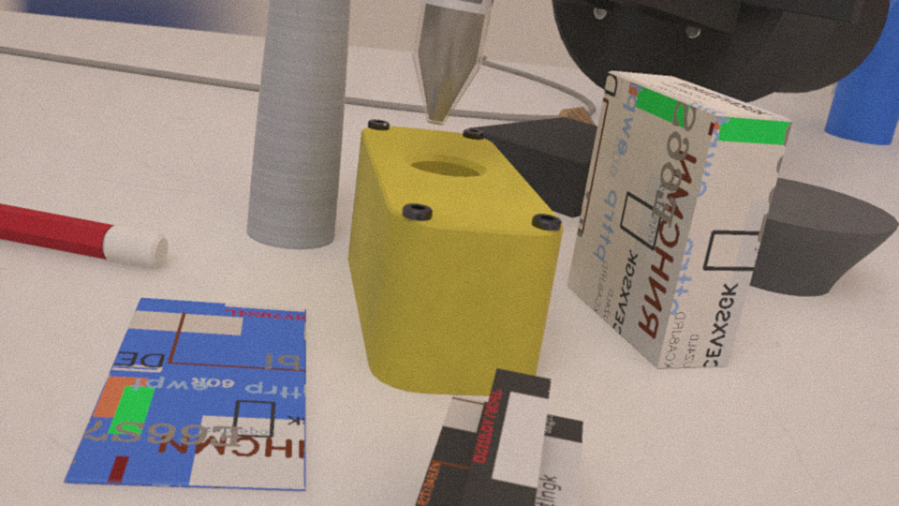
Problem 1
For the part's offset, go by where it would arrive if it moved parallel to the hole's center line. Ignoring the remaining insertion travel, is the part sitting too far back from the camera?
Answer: No.
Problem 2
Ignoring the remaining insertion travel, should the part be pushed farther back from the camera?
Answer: Yes.
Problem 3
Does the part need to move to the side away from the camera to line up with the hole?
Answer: Yes
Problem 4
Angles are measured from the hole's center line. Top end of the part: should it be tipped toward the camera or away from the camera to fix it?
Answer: toward
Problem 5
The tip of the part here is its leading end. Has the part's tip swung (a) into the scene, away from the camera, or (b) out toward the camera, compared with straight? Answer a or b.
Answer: b
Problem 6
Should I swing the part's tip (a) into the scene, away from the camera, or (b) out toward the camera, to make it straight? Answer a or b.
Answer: a
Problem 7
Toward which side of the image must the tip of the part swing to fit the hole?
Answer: Right
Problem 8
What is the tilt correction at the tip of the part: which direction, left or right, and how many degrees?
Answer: Right, 3°
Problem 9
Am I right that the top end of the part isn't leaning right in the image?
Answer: No
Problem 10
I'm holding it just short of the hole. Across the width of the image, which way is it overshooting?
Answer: To the left.
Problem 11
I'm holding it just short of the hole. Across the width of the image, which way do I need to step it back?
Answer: To the right.
